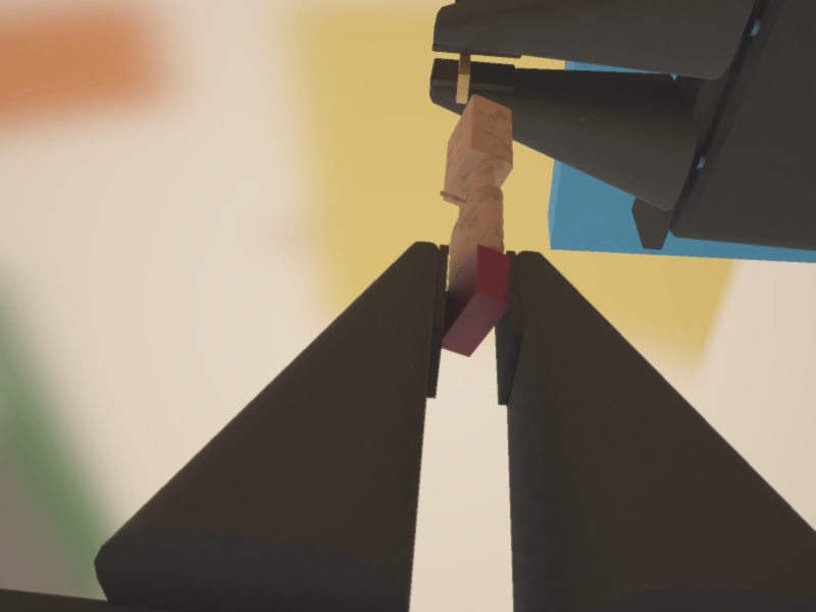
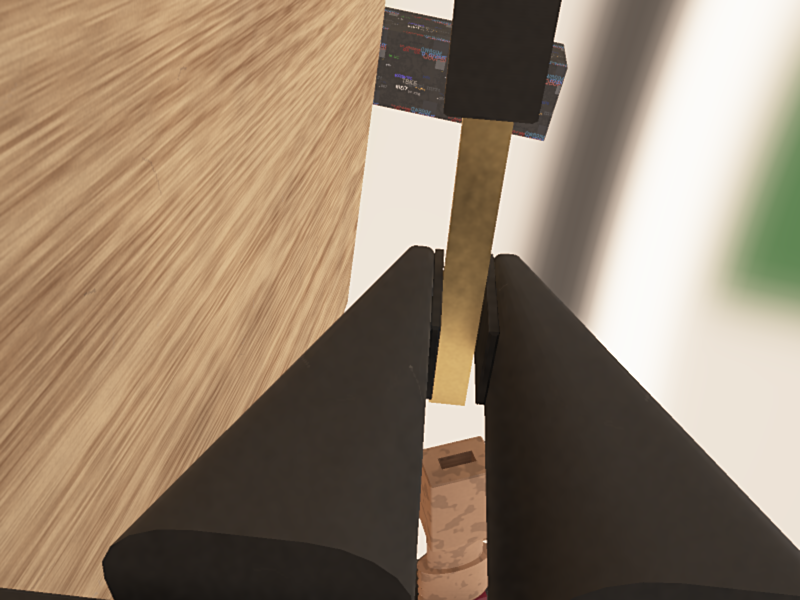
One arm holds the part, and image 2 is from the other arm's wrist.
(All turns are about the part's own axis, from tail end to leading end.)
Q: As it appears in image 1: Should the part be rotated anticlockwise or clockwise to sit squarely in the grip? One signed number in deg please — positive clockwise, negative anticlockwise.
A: -19
